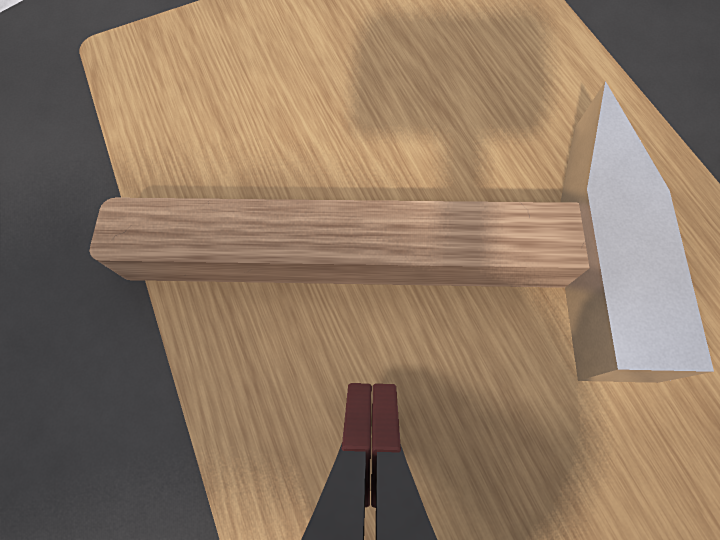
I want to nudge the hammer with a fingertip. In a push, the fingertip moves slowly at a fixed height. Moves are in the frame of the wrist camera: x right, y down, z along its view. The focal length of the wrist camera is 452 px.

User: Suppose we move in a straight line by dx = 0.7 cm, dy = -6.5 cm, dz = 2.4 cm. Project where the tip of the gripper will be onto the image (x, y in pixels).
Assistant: (390, 205)

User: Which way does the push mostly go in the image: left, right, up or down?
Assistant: up

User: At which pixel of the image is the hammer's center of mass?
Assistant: (588, 251)

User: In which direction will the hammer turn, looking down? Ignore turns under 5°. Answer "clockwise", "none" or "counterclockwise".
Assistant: clockwise
